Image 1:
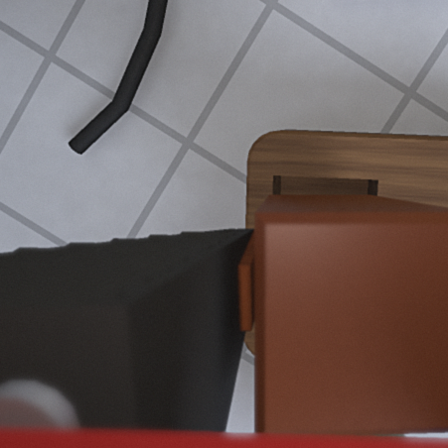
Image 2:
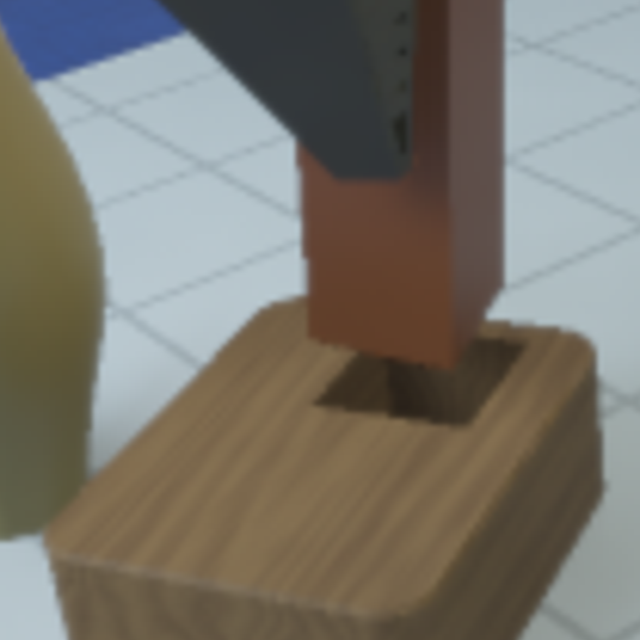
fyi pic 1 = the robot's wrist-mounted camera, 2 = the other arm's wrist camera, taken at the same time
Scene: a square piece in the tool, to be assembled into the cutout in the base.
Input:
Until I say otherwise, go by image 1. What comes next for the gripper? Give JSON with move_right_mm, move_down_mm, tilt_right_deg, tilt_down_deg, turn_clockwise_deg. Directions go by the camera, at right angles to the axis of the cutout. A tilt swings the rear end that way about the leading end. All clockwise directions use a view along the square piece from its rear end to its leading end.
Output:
{"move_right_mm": 0.9, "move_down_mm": -1.6, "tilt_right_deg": -5, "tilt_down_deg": 7, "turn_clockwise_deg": 2}
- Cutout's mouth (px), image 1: (323, 229)
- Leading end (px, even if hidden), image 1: (319, 244)
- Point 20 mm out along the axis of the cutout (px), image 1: (323, 249)
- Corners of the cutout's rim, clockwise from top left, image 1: (273, 175), (378, 179), (372, 282), (269, 277)
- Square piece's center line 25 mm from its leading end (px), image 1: (330, 262)
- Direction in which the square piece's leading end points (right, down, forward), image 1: [-0.06, 0.00, 1.00]
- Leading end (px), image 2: (408, 318)
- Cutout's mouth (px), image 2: (422, 373)
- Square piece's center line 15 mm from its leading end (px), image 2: (406, 236)
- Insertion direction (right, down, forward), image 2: [0.08, 0.86, 0.50]
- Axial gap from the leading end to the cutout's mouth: 9 mm
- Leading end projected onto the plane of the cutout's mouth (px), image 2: (414, 369)
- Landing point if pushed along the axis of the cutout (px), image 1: (319, 235)
